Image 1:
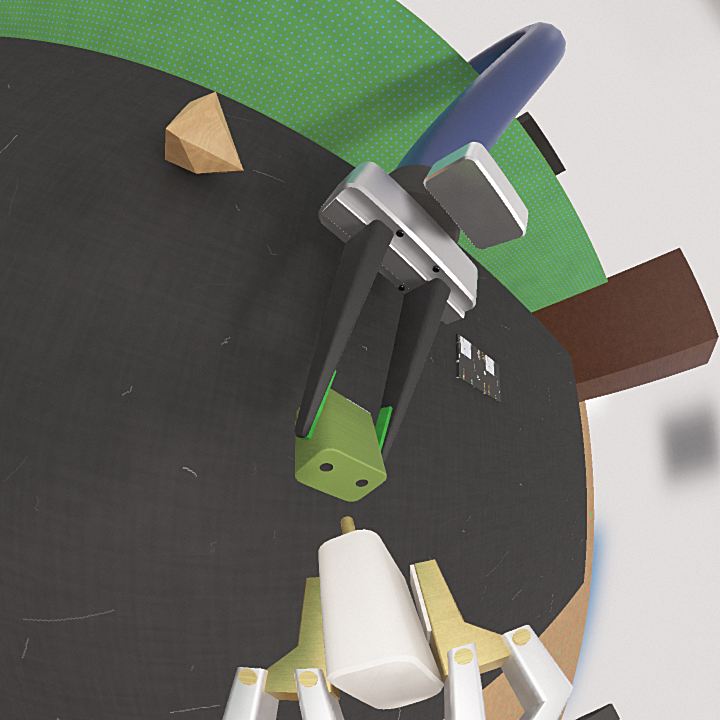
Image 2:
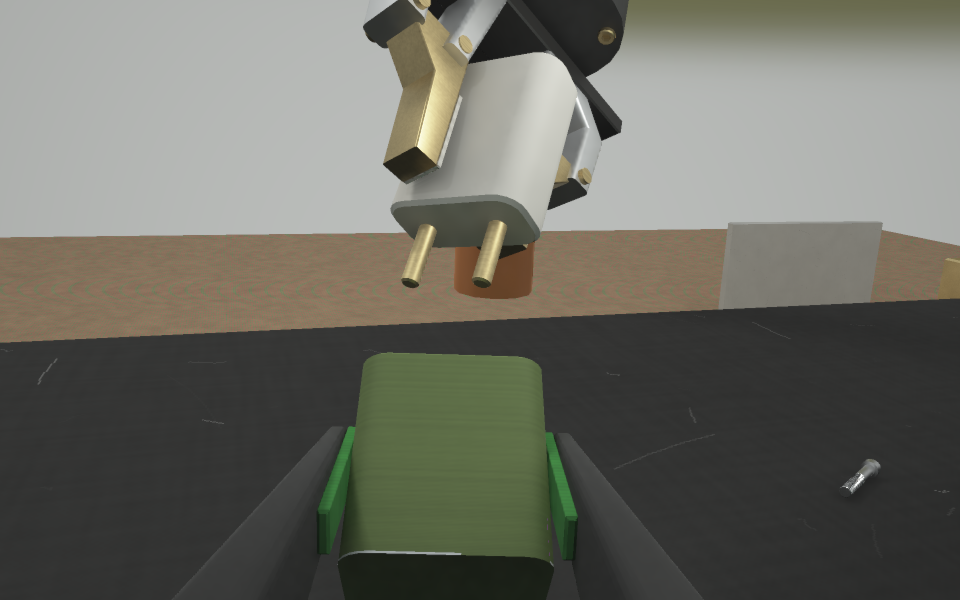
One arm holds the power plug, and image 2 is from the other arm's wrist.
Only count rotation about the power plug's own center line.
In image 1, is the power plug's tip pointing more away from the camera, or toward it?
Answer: away
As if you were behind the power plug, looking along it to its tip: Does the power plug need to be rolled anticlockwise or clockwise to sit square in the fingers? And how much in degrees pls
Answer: clockwise, 16°
